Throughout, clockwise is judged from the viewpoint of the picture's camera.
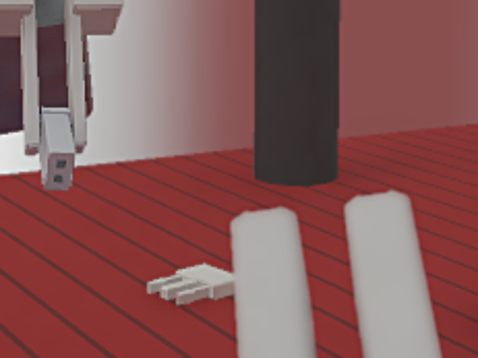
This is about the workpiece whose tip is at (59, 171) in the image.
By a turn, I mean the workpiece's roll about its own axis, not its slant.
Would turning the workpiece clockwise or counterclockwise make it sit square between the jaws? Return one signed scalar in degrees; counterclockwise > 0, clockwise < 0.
+5
